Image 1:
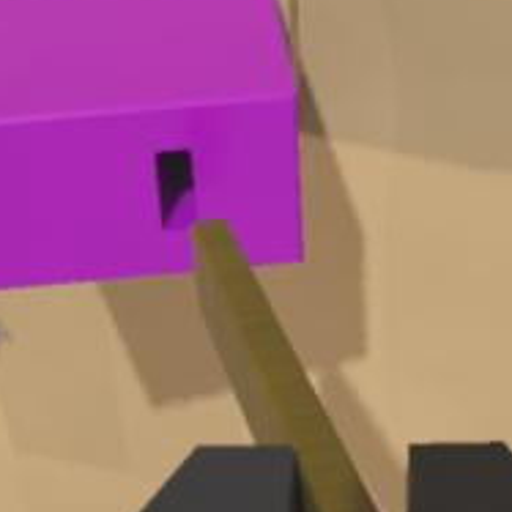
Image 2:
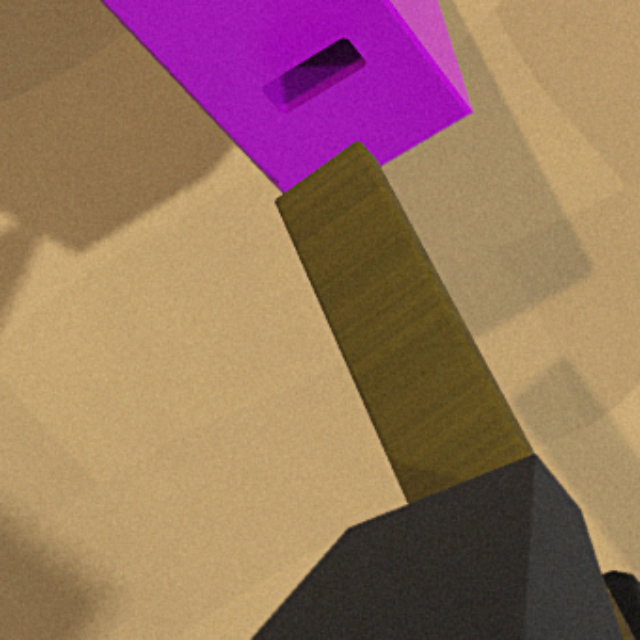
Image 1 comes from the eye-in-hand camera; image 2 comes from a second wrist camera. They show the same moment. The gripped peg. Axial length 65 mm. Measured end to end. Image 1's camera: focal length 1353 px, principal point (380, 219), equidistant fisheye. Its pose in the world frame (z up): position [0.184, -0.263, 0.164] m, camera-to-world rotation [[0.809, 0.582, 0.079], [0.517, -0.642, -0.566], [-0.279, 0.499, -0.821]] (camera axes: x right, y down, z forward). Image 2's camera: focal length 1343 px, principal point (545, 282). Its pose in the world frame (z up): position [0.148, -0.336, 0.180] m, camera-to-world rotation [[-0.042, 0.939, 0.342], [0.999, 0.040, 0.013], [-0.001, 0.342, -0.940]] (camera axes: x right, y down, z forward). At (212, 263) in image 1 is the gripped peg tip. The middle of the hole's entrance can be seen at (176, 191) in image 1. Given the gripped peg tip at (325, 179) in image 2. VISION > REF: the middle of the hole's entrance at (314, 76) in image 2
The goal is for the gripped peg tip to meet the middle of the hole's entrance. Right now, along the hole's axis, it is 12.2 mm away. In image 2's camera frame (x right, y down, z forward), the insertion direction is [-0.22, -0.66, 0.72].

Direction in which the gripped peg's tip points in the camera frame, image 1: [-0.29, -0.36, 0.89]
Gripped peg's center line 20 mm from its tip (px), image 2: (393, 319)
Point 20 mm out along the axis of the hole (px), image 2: (334, 197)
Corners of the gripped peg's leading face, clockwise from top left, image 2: (271, 199), (357, 137), (378, 160), (294, 221)
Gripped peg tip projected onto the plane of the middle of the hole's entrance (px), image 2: (313, 108)
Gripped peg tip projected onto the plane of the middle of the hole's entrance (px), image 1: (206, 205)

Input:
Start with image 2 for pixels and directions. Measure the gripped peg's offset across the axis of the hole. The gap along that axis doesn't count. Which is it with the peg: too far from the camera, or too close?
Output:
Too far from the camera, 3.9 mm.

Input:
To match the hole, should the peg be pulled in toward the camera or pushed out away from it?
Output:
Pulled in

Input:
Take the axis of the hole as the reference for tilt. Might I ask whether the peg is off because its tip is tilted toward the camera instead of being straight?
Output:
Yes

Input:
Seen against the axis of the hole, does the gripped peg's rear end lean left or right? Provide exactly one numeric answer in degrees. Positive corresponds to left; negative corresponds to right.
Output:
-11.0

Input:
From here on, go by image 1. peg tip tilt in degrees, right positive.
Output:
-7.6

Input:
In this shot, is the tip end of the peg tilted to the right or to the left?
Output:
It's tilted to the left.
